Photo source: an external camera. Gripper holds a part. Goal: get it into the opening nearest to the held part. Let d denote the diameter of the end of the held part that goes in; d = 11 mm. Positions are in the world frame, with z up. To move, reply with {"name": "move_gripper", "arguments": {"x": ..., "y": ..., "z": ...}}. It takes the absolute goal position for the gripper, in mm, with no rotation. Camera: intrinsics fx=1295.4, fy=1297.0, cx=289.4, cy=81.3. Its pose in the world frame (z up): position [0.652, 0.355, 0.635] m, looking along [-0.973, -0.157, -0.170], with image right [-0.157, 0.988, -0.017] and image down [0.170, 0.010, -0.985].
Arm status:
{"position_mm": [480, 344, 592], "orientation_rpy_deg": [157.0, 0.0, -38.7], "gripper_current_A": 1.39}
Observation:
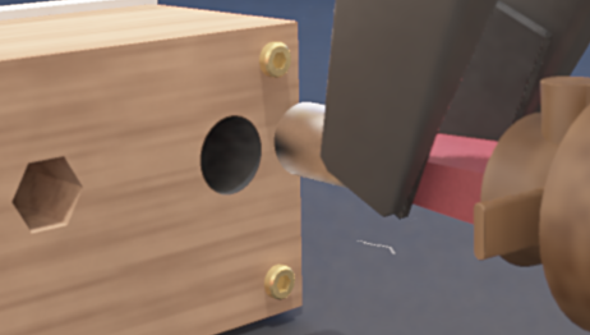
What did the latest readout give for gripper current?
1.39 A

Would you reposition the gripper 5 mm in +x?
{"name": "move_gripper", "arguments": {"x": 485, "y": 344, "z": 592}}
